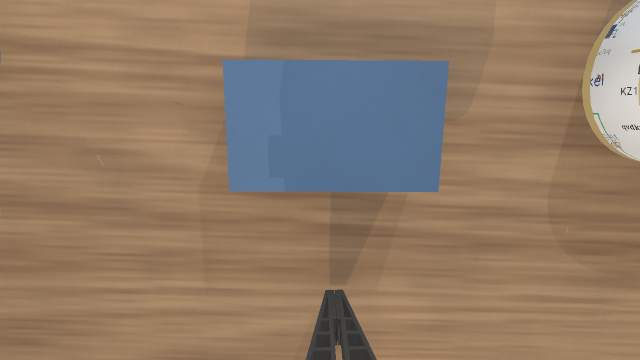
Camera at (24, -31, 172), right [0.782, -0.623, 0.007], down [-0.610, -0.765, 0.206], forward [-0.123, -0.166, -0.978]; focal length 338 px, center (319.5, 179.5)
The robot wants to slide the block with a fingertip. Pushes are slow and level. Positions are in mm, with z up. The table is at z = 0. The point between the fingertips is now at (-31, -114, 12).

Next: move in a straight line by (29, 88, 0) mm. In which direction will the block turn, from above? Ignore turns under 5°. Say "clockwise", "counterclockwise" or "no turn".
clockwise

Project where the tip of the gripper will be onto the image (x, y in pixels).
(267, 136)

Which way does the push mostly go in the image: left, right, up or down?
up

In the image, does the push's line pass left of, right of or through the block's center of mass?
Left of it
